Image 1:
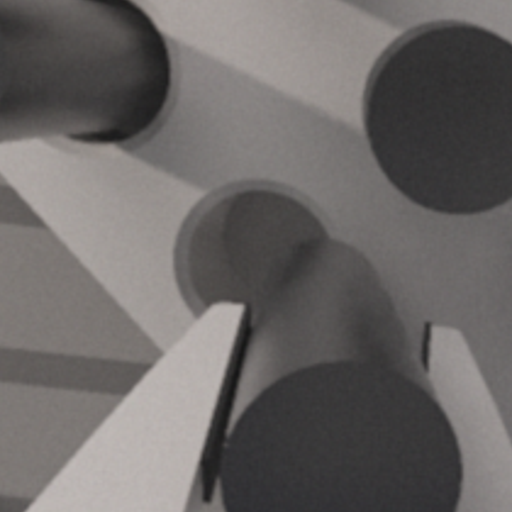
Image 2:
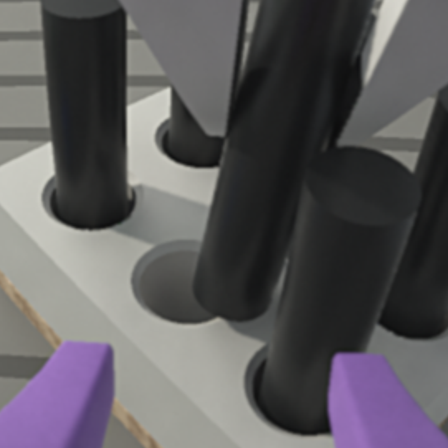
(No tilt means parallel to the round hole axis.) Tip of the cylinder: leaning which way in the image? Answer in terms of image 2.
Left
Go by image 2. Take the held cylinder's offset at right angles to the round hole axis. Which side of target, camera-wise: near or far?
Near.
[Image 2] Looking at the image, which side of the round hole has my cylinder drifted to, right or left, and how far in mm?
Right, 10.9 mm
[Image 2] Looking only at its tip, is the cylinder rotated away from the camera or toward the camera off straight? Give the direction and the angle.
Toward the camera, 2.4°
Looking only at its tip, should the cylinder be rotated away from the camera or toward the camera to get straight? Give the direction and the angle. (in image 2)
Away from the camera, 2.4°
